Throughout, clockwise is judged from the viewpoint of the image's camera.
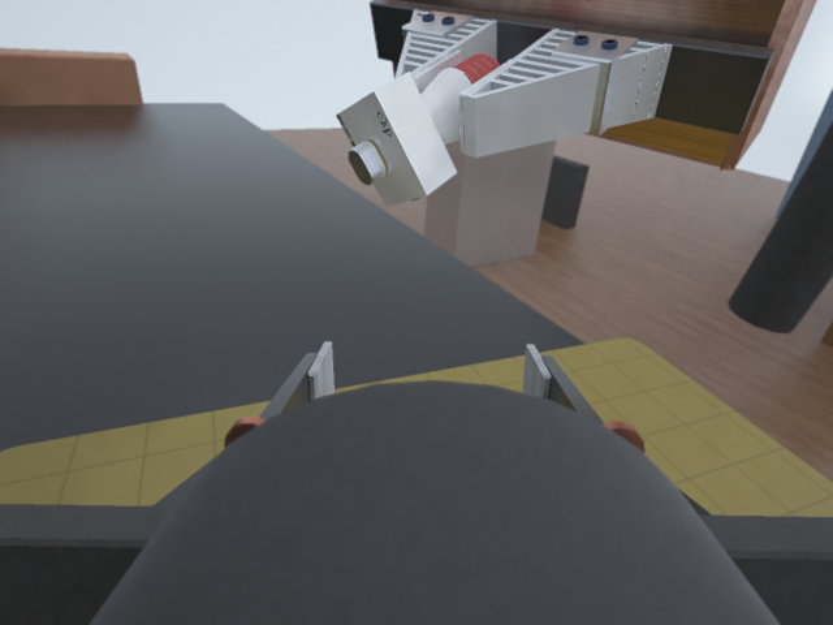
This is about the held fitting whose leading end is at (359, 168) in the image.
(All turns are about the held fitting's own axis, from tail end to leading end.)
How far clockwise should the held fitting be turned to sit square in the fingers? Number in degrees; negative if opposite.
30

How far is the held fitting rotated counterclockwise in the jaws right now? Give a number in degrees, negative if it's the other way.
30
